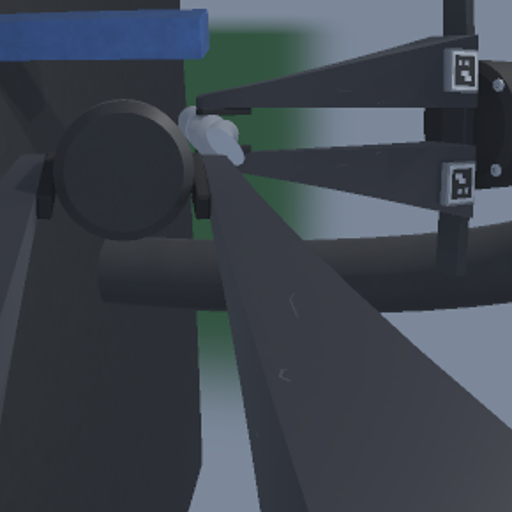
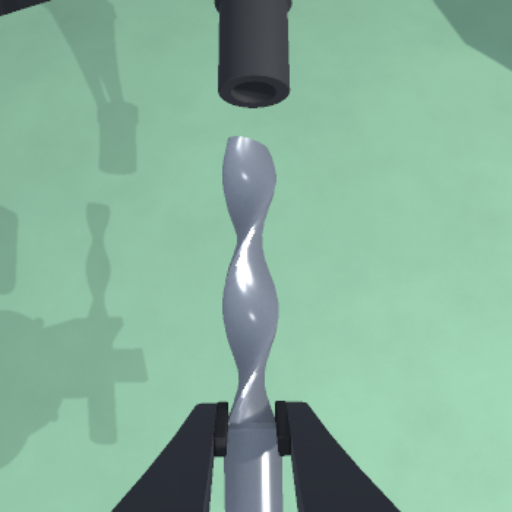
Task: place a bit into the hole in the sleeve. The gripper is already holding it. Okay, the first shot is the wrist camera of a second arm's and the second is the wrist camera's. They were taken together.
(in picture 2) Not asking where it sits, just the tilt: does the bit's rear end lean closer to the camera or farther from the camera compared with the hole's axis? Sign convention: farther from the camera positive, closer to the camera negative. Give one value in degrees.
-1
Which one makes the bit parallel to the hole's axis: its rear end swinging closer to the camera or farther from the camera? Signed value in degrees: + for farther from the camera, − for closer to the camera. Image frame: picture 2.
1
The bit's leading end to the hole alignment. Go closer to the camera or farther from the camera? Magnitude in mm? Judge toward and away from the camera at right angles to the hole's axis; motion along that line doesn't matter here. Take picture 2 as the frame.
26 mm farther
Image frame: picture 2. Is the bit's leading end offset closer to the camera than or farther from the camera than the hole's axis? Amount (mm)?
26 mm closer
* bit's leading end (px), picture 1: (225, 146)
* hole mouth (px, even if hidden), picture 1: (123, 149)
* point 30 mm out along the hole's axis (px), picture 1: (123, 139)
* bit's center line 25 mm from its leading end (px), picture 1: (216, 139)
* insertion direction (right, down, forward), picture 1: [0.00, 0.10, -1.00]
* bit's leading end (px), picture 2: (248, 145)
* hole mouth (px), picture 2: (254, 92)
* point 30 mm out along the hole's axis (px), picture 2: (254, 187)
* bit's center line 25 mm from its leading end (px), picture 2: (249, 243)
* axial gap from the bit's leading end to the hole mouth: 29 mm
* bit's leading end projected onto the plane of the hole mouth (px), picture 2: (248, 44)
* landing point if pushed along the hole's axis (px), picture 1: (241, 156)
